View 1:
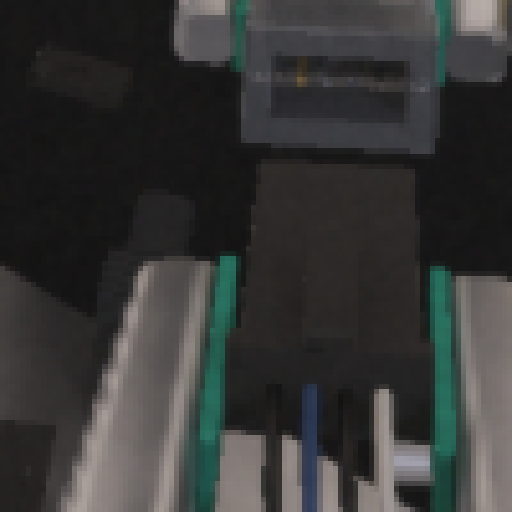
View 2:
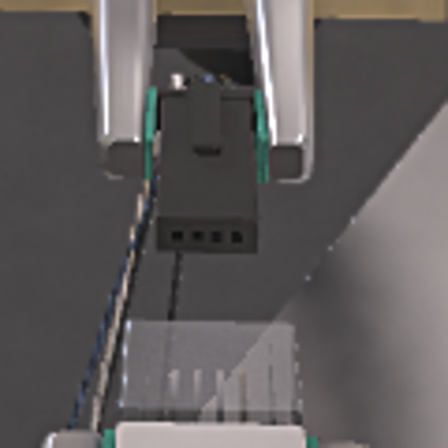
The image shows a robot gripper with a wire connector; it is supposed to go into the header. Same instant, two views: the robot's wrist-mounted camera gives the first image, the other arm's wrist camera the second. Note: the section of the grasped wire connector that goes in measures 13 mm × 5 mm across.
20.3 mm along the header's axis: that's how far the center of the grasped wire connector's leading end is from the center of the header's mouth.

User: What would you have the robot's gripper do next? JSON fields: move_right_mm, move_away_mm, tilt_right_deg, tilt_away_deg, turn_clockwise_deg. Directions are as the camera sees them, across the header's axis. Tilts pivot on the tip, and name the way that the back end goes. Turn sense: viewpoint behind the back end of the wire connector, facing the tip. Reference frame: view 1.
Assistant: {"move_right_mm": 0.0, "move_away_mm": 0.0, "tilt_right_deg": 0, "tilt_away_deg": 0, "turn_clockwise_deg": 0}
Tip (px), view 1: (335, 194)
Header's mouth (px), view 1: (339, 89)
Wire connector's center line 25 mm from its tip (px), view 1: (329, 370)
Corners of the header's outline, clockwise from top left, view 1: (270, 54), (411, 62), (409, 124), (267, 117)
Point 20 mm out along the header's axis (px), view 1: (336, 193)
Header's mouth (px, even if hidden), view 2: (208, 363)
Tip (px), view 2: (207, 236)
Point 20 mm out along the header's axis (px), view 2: (206, 238)
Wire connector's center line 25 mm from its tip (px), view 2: (205, 117)
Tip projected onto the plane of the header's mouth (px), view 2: (208, 363)
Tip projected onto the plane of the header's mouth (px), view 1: (339, 89)
